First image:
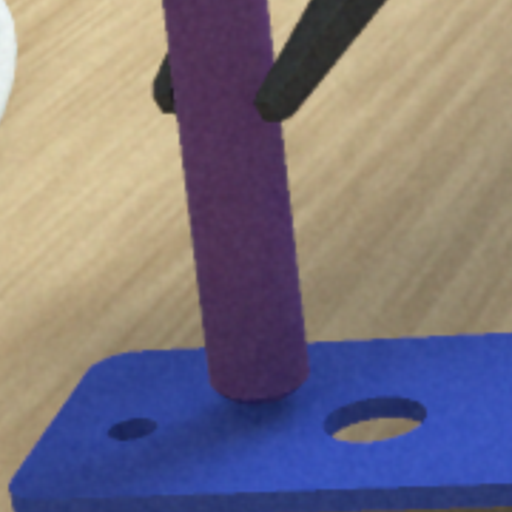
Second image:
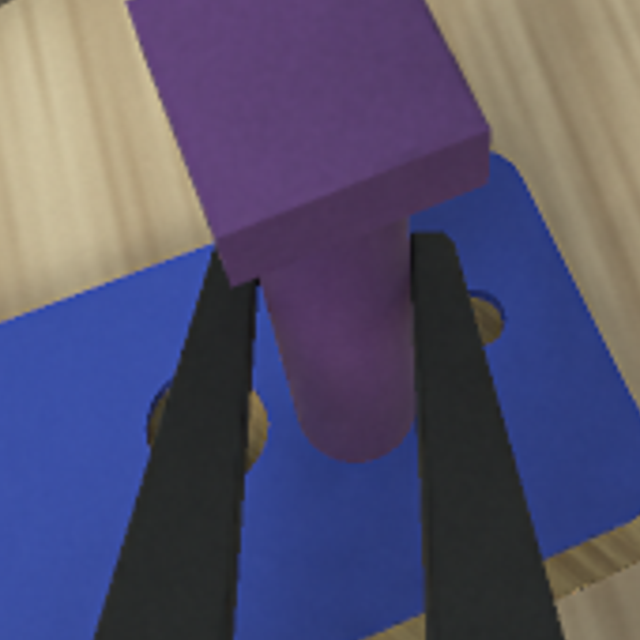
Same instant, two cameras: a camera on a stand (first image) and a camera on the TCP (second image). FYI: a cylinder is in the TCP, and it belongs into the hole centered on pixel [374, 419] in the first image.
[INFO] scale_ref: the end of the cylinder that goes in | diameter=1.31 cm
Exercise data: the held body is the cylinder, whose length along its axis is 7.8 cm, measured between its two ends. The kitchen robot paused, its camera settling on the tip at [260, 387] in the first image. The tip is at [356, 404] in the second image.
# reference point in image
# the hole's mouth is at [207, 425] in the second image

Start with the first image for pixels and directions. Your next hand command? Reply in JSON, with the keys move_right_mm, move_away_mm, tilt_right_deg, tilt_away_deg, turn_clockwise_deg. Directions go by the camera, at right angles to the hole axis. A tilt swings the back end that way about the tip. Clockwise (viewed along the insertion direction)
{"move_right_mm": 13.7, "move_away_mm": -8.8, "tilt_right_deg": -2, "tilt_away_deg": 3, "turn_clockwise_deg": 0}
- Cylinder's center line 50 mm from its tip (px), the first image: [217, 21]
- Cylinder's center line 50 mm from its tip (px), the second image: [327, 223]
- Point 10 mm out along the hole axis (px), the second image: [200, 399]
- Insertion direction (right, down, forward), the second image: [-0.01, 0.54, 0.84]
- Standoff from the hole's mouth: 2.9 mm
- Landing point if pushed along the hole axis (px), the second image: [356, 412]
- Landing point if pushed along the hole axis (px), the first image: [264, 408]
